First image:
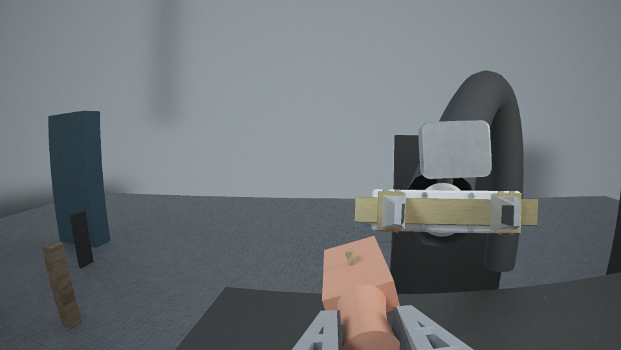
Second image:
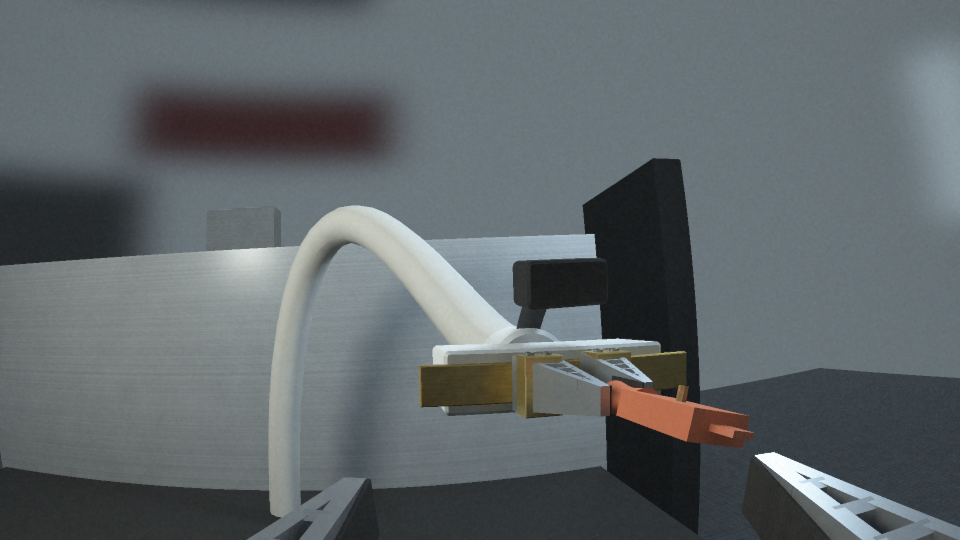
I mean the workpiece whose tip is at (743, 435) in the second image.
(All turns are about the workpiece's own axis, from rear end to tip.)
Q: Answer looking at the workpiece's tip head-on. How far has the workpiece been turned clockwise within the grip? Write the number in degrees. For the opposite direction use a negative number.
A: +14.2

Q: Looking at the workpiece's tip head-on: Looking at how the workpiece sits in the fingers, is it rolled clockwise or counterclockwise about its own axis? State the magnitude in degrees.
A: clockwise, 14.2°
